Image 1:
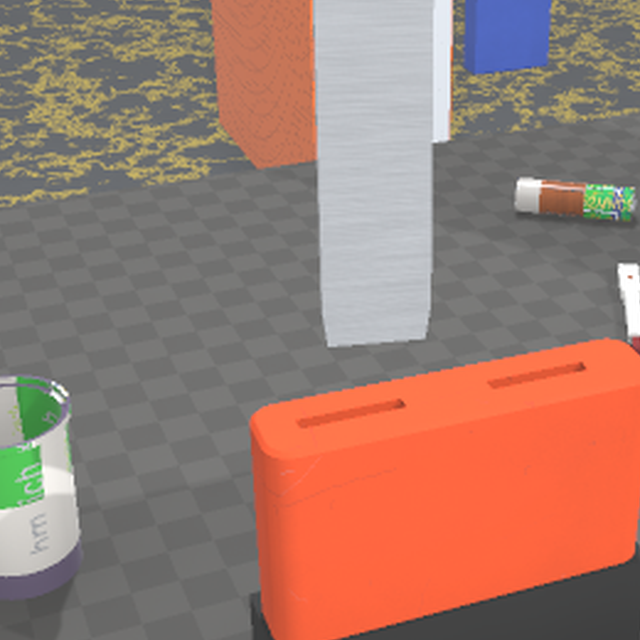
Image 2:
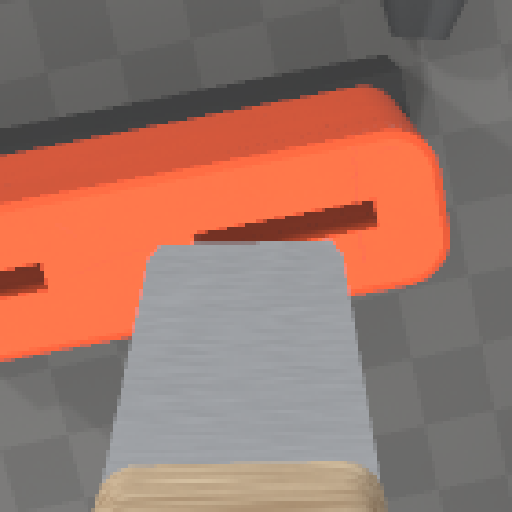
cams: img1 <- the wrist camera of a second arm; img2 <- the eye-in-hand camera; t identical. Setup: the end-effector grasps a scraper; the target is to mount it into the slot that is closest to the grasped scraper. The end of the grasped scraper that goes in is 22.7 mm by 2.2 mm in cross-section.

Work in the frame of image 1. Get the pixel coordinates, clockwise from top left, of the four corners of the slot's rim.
[295, 420], [401, 398], [406, 407], [300, 429]
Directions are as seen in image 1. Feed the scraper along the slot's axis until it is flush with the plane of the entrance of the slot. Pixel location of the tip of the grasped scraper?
[377, 415]
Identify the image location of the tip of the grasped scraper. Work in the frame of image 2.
[245, 247]
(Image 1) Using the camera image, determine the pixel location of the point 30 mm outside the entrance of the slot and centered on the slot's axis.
[348, 291]
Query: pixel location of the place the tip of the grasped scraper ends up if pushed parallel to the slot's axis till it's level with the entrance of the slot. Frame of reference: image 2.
[244, 219]
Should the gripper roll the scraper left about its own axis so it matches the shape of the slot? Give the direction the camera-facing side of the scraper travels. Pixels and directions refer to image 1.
no
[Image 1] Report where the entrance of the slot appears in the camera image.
[351, 413]
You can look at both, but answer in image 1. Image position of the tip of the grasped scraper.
[376, 341]
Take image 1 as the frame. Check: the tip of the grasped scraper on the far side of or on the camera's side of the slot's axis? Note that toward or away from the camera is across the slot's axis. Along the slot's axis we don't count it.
camera's side
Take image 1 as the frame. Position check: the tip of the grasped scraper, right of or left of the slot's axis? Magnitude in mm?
right, 5.6 mm
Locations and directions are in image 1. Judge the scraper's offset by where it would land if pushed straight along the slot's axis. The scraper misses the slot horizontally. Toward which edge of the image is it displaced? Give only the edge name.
right
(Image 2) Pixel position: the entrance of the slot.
[285, 230]
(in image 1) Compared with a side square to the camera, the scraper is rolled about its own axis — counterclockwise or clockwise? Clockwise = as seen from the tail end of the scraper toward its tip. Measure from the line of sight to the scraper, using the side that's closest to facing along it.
counterclockwise
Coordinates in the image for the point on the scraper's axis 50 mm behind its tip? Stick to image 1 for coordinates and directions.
[374, 108]
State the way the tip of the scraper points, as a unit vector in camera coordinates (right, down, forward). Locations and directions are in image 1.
[-0.02, 0.91, 0.41]
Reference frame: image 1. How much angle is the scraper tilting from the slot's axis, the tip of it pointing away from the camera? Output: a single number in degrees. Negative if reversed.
-5
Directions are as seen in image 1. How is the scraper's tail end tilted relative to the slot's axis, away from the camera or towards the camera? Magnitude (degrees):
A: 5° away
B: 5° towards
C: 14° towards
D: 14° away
A
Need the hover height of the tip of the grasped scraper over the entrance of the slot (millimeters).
18.3 mm
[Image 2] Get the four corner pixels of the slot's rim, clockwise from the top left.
[192, 234], [374, 199], [378, 227], [198, 261]
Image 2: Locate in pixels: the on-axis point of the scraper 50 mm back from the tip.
[242, 399]
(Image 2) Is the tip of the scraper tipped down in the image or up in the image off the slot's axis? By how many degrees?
up, 5°
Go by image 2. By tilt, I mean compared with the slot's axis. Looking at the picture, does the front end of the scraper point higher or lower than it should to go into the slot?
higher
